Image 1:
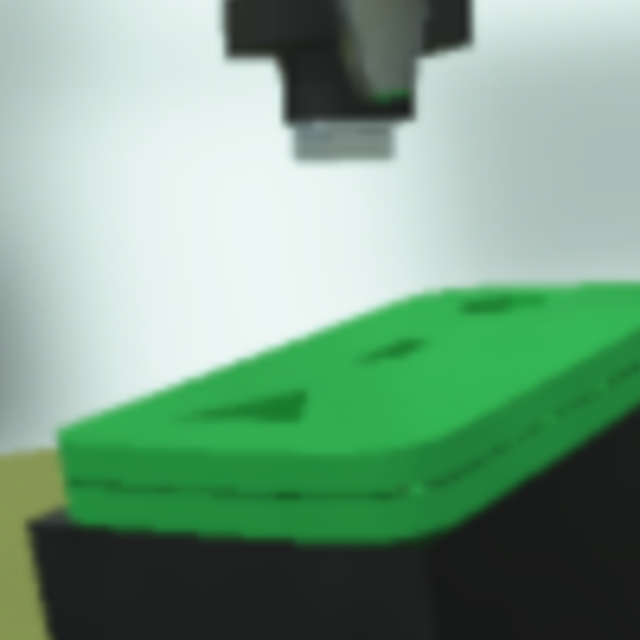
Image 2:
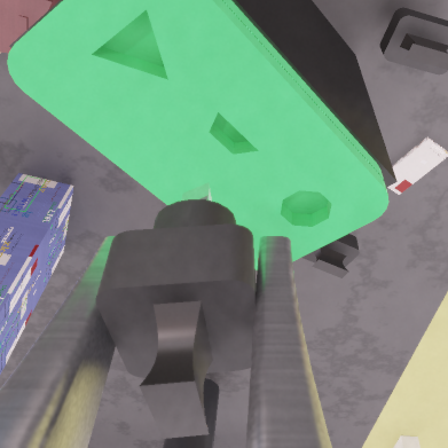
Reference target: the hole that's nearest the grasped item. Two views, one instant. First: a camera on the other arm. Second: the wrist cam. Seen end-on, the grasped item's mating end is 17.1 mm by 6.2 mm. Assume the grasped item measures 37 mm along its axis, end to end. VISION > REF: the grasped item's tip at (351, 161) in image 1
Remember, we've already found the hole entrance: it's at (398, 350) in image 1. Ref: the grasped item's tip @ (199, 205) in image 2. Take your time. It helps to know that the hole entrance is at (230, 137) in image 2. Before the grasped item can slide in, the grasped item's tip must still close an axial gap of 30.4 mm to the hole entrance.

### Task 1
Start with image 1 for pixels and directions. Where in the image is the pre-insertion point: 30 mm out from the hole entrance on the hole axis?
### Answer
(376, 159)
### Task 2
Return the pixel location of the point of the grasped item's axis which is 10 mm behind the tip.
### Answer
(349, 95)
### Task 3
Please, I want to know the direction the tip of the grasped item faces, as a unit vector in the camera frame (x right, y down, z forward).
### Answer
[0.05, 1.00, -0.04]
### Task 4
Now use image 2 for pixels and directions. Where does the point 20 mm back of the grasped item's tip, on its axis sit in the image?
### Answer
(189, 296)
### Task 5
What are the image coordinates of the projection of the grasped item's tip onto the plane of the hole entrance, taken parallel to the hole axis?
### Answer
(217, 123)
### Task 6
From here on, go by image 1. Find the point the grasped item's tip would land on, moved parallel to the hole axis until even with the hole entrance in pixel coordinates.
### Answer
(374, 358)
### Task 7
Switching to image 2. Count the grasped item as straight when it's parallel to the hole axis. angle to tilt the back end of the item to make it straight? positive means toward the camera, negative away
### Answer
+5°
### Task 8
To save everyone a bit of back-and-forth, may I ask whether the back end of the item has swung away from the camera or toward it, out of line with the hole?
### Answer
Away
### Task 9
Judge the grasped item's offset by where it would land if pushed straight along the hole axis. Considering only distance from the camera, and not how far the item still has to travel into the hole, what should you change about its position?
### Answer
Move it farther from the camera
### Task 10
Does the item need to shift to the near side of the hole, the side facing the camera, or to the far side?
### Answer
far
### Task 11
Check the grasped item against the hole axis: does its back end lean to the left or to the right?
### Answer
right
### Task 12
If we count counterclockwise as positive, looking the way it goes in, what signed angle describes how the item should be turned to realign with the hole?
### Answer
38°
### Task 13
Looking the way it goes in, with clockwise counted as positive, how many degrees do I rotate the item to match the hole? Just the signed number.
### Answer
-38
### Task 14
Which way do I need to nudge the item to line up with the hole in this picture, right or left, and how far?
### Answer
Right, 4.5 mm
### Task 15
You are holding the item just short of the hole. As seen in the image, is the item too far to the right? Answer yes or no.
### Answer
No
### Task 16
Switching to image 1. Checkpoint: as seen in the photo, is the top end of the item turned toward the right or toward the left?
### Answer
right
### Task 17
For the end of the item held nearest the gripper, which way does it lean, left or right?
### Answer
right
